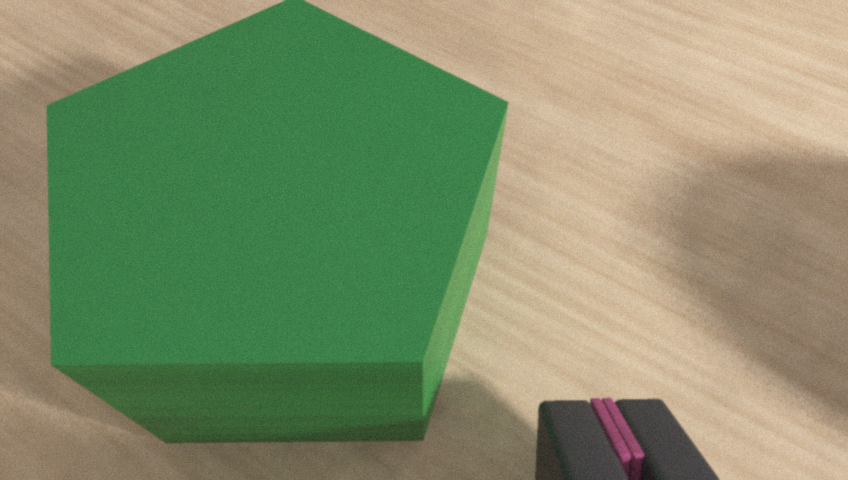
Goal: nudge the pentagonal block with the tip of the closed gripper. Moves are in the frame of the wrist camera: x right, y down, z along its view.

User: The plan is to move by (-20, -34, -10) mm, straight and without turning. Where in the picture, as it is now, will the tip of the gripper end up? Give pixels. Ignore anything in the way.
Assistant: (485, 248)

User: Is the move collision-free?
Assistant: No
